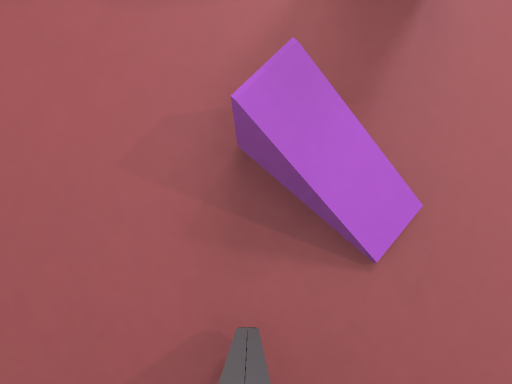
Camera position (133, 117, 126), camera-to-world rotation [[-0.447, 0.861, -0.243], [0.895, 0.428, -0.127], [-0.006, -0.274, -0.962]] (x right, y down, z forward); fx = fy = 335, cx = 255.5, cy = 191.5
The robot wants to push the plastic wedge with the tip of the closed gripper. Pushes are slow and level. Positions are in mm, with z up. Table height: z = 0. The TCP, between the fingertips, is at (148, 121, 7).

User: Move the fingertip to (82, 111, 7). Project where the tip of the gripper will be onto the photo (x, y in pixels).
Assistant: (303, 155)

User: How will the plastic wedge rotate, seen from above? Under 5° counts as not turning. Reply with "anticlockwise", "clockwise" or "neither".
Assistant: neither
